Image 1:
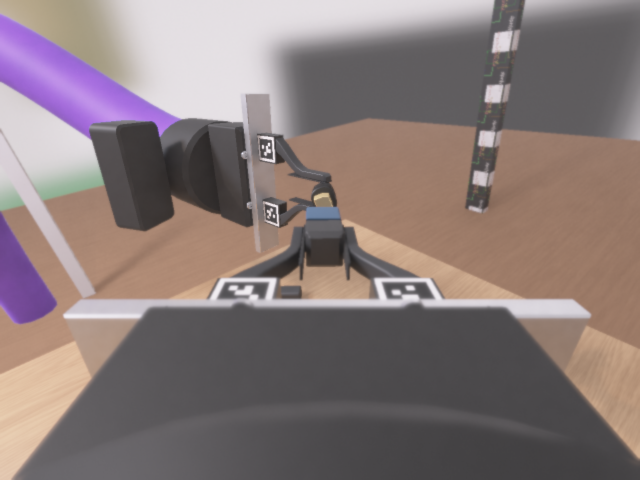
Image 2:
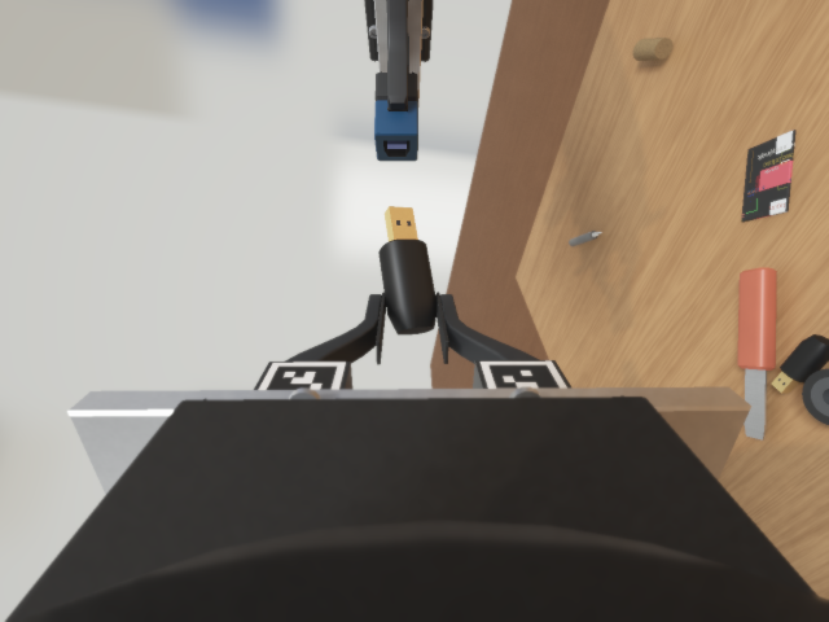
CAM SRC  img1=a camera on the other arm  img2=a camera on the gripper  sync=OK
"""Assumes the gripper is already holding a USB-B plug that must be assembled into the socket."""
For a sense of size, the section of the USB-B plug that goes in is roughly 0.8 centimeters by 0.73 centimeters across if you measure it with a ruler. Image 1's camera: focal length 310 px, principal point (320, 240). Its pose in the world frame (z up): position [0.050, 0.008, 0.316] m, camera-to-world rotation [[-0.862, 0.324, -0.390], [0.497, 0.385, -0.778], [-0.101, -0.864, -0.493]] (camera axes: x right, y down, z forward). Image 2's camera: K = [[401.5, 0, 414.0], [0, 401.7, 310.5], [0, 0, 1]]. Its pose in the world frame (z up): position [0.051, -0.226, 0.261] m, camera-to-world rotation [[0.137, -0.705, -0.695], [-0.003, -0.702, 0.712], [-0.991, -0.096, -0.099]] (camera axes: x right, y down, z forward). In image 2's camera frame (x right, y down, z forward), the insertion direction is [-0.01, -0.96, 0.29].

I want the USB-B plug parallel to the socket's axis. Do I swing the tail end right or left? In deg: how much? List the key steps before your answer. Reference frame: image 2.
Tip at (396, 212)
30 mm back along its center line: (411, 303)
If it were straight, that would be at (396, 303)
The difference has a component of 15.1 px right
At about 3.39 px/mm, that's 15.1 / 3.39 = 4.5 mm
Its tail end leans asin(4.5 / 30) = 9° that way, so its tip points left
So: Left, 9 degrees

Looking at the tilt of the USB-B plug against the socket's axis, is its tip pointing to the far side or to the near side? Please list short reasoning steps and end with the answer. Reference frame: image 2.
Tip at (396, 212)
30 mm back along its center line: (411, 303)
If it were straight, that would be at (396, 303)
The difference has a component of 1.3 px to the far side
At about 1.05 px/mm, that's 1.3 / 1.05 = 1.2 mm
Its tail end leans asin(1.2 / 30) = 2° that way, so its tip points to the near side
So: Near side

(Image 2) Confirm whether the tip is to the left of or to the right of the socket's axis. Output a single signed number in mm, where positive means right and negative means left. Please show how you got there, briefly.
Tip at (396, 212), socket at (396, 148)
Gap along the axis ≈ 22.8 mm
Pushed straight in, it lands at (397, 151)
Its miss has a component of 0.2 px right
Scale that way ≈ 3.04 px/mm
Offset = 0.2 / 3.04 = 0.1 mm
So: 0.1

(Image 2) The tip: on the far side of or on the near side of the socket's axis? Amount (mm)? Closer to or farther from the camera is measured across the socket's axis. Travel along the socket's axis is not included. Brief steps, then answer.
Image 2: tip at (396, 212), socket at (396, 148)
Image 1: tip at (323, 204), socket at (322, 222)
Let g be the gap along the axis, d the offset away from image 2's camera, and s the offset to the right in image 2
s ≈ 0.1 mm
In image 2 it looks 18.5 mm out along the axis: 0.78 g + 0.63 d = 18.5
In image 1 it looks 1.3 mm across the axis (right is positive): 1.0 d - 0.05 s = 1.3
Solving: g = 22.7 mm, d = 1.3 mm
So: Far side, 1.3 mm

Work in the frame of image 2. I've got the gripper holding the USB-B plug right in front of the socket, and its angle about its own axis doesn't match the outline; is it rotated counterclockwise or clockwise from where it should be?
It's rotated 22° clockwise from where it should be.

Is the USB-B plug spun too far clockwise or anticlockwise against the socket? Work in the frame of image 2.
clockwise
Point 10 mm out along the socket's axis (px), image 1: (321, 214)
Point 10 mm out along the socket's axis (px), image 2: (396, 174)
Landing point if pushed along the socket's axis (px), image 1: (325, 222)
